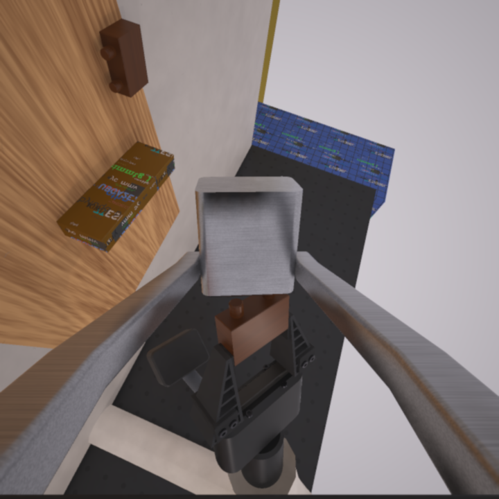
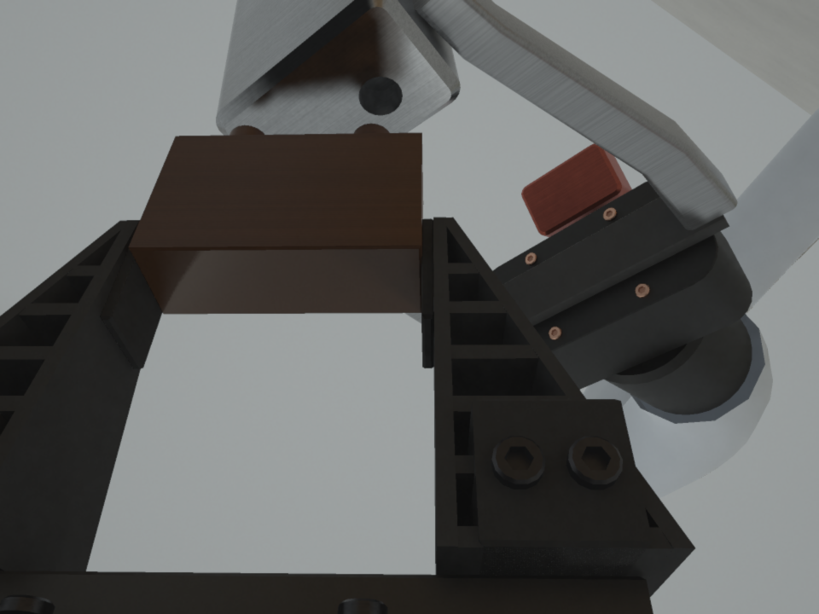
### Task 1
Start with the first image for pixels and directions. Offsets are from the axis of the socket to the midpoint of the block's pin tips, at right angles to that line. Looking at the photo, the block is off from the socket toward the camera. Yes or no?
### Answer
No
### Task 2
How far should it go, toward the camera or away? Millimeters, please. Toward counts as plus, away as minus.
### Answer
+7 mm
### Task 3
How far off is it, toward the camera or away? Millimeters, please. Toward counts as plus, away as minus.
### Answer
-7 mm
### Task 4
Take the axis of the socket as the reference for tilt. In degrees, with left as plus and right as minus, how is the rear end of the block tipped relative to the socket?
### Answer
-3°
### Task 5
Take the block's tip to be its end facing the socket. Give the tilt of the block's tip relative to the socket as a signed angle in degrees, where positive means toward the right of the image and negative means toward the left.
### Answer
-3°
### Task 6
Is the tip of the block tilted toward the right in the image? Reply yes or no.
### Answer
no
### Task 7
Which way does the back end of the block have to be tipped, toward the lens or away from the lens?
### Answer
Toward the lens
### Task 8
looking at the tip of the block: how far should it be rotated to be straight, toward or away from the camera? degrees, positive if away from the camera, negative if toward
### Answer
+5°
